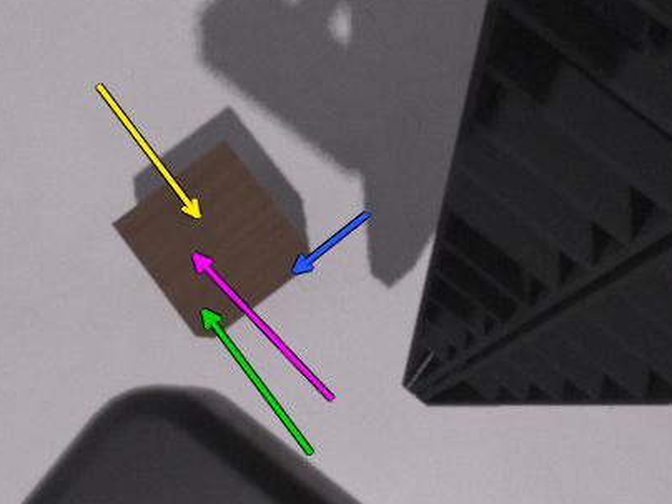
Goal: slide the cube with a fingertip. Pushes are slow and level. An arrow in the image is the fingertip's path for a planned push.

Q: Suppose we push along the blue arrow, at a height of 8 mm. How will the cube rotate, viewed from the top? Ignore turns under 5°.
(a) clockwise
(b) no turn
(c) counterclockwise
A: a
